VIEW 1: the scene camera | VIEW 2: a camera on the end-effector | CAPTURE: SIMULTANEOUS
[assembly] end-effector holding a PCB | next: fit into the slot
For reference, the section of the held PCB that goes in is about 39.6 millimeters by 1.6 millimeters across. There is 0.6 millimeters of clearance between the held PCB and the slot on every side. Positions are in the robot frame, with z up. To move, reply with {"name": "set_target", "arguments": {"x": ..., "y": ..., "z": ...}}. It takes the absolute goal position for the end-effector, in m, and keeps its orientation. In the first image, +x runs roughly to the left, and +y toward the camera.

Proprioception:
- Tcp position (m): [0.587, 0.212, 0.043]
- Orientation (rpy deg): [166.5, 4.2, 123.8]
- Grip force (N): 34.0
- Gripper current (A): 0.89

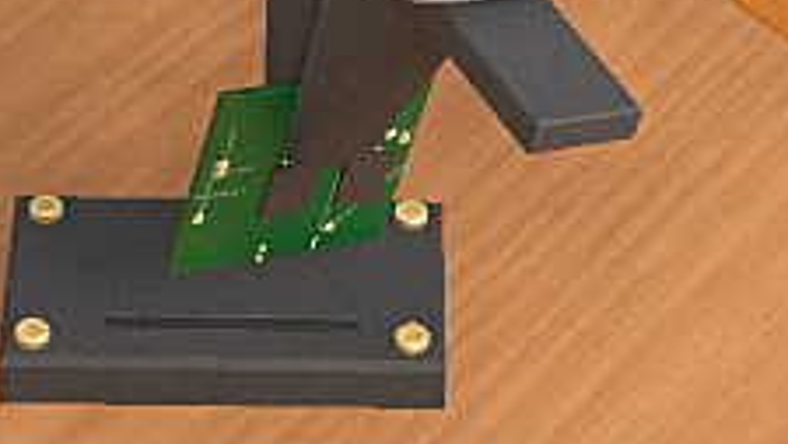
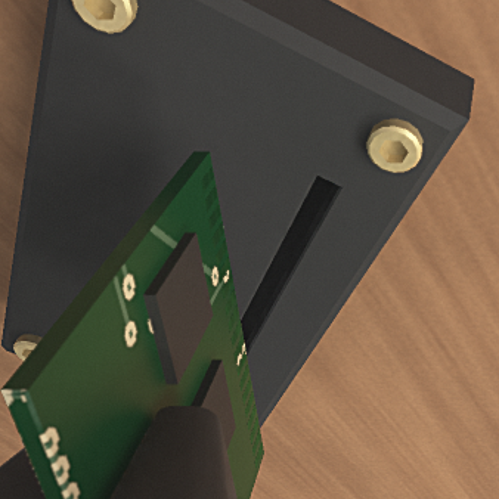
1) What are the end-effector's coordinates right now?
[0.587, 0.212, 0.043]
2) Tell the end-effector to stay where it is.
{"name": "set_target", "arguments": {"x": 0.587, "y": 0.212, "z": 0.043}}
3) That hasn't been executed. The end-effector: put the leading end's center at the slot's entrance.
{"name": "set_target", "arguments": {"x": 0.593, "y": 0.216, "z": 0.031}}
